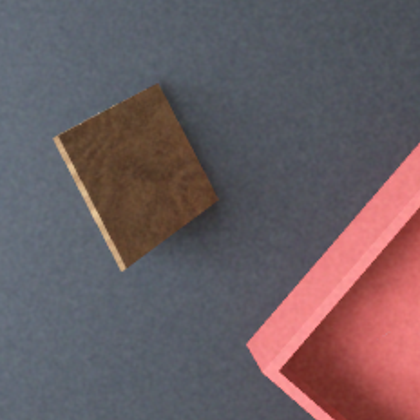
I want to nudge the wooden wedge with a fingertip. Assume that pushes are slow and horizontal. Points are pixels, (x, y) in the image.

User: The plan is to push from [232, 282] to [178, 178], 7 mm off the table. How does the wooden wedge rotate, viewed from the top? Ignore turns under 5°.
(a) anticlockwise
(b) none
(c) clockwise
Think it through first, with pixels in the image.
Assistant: In the image, it goes mostly up.
The center of mass is at [125, 177].
The push's line passes right of the center of mass.
Pushing up, right of the center of mass, turns it counterclockwise.
Answer: a
